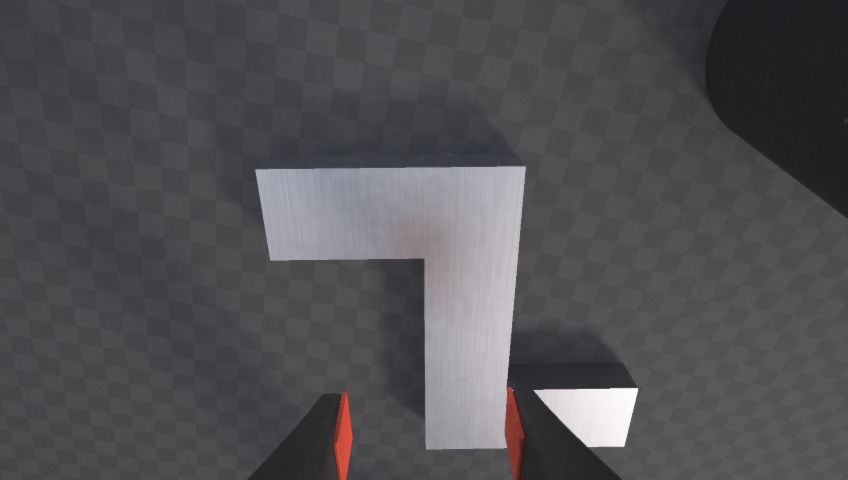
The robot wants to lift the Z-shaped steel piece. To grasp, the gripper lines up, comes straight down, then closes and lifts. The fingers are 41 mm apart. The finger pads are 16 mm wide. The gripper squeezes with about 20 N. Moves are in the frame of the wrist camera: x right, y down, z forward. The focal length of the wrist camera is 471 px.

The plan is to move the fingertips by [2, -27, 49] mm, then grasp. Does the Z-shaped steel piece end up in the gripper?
No.

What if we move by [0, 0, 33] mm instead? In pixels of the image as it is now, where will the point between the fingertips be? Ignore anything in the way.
[426, 377]

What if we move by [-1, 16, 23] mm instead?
[425, 438]

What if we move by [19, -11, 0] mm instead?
[501, 370]

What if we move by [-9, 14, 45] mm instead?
[401, 404]

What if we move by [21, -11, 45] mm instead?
[486, 335]

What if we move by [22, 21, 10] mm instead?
[503, 472]

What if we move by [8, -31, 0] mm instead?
[457, 294]
